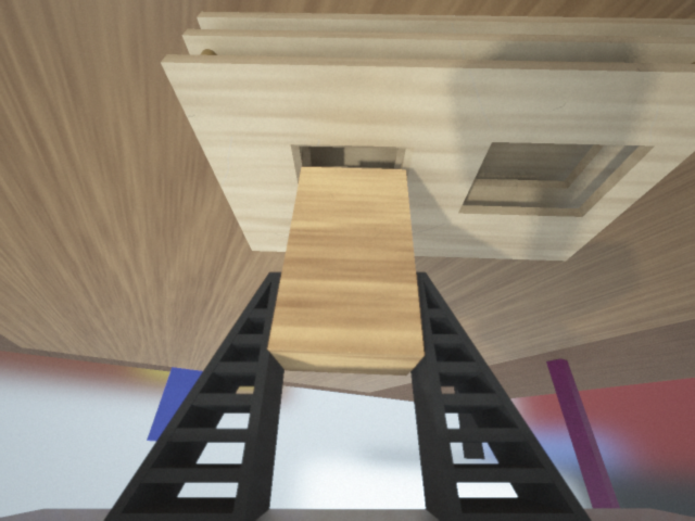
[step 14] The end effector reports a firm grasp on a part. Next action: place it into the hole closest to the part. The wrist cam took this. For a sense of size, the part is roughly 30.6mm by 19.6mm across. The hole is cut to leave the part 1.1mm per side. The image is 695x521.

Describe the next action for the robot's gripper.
It's lined up and straight, so guide it straight in.

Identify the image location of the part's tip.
(352, 192)

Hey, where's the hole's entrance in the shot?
(351, 179)

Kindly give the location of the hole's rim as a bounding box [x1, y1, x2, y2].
[298, 150, 406, 203]

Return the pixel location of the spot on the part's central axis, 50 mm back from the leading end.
(346, 348)

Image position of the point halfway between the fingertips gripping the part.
(347, 287)

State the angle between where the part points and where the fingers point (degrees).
2°

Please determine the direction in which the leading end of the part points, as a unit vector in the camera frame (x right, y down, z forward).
[0.04, -0.84, 0.54]

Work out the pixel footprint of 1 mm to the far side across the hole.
2.3

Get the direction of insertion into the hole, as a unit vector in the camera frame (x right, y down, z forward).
[0.04, -0.84, 0.54]

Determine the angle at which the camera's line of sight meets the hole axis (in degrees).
42°

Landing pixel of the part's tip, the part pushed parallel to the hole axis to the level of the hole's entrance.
(353, 179)
